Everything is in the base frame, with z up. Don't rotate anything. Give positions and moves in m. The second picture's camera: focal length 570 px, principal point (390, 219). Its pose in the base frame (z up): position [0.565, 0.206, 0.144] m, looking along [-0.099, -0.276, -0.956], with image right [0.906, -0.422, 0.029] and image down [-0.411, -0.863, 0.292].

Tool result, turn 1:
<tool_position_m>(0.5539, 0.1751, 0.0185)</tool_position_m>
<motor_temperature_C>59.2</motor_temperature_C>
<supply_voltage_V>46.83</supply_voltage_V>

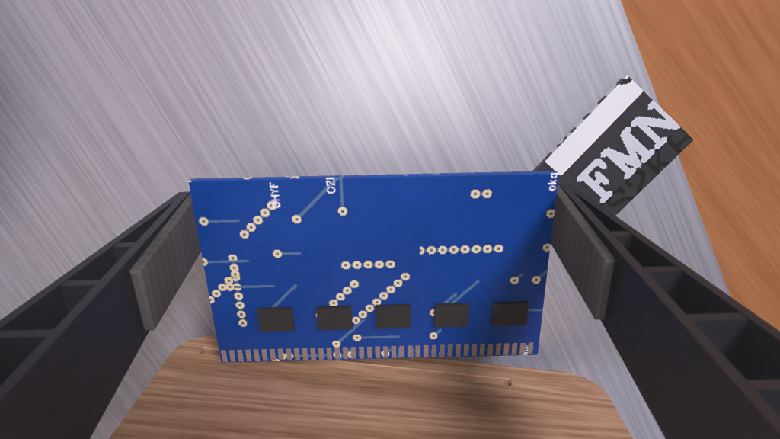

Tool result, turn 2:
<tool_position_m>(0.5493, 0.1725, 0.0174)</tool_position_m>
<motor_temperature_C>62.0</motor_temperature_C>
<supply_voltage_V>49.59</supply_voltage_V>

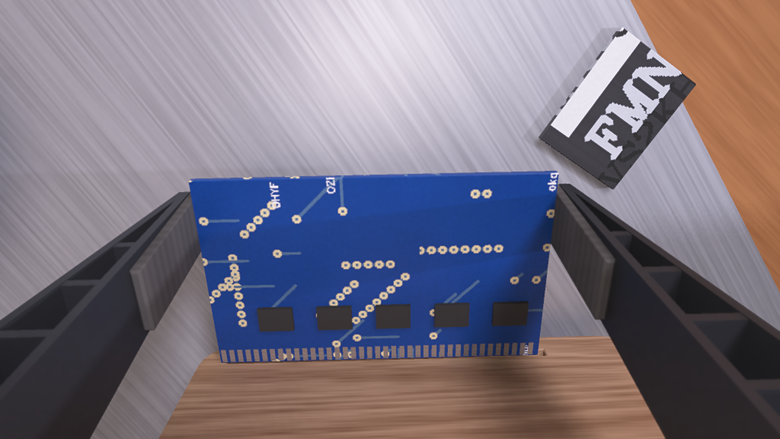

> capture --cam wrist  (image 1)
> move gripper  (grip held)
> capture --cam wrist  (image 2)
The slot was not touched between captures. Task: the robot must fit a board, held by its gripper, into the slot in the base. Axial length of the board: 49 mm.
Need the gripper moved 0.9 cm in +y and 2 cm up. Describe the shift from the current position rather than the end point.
(0.0000, 0.0090, 0.0200)
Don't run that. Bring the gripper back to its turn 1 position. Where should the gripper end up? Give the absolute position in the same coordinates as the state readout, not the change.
(0.5539, 0.1751, 0.0185)
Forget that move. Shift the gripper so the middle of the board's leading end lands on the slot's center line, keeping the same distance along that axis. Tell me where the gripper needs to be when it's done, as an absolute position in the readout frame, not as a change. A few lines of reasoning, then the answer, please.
Now at (0.5493, 0.1725, 0.0174)
Move by (0.0018, -0.0008, -0.0012)
x: 0.5493 + 0.0018 = 0.5511
y: 0.1725 - 0.0008 = 0.1717
z: 0.0174 - 0.0012 = 0.0162
So: (0.5511, 0.1717, 0.0162)
